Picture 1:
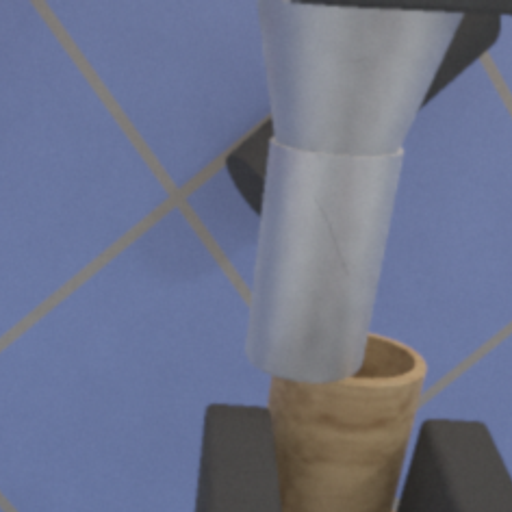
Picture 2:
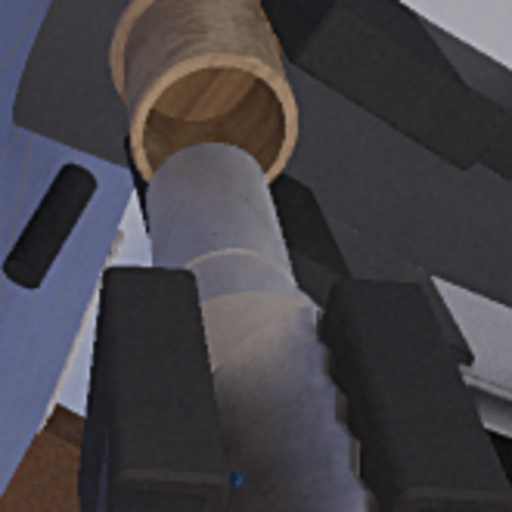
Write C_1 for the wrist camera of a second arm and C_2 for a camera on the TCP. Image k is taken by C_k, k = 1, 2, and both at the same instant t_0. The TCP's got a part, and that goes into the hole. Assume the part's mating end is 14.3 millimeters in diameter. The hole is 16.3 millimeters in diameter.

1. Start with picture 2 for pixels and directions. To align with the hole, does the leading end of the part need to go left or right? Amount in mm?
Right, 2.3 mm
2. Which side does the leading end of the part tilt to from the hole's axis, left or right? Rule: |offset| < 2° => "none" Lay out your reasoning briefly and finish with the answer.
Leading end at (205, 195)
50 mm back along its center line: (259, 466)
If it were straight, that would be at (259, 466)
The difference has a component of 0.0 px left
At about 11.75 px/mm, that's 0.0 / 11.75 = 0.0 mm
Its back end leans asin(0.0 / 50) = 0° that way
Answer: none
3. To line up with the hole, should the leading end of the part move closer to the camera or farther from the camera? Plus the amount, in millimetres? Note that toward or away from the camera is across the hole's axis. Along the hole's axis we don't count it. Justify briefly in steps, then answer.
Picture 2: leading end at (205, 195), hole at (213, 134)
Picture 1: leading end at (302, 360), hole at (350, 353)
Let g be the gap along the axis, d the offset away from picture 2's camera, and s the offset to the right in picture 2
s ≈ -2.3 mm
In picture 2 it looks 6.6 mm out along the axis: 0.44 g + 0.9 d + 0.02 s = 6.6
In picture 1 it looks -1.7 mm out along the axis: 0.94 g - 0.3 d - 0.16 s = -1.7
Solving: g = 0.1 mm, d = 7.3 mm
Answer: Closer, 7.3 mm
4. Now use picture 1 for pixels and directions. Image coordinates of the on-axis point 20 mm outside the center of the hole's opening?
(381, 188)
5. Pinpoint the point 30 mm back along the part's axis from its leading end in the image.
(345, 90)
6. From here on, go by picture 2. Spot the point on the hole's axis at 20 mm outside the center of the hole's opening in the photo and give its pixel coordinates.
(233, 219)
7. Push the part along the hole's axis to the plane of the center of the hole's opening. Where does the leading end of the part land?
(205, 195)
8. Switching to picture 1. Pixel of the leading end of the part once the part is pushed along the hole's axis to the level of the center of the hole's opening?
(302, 361)
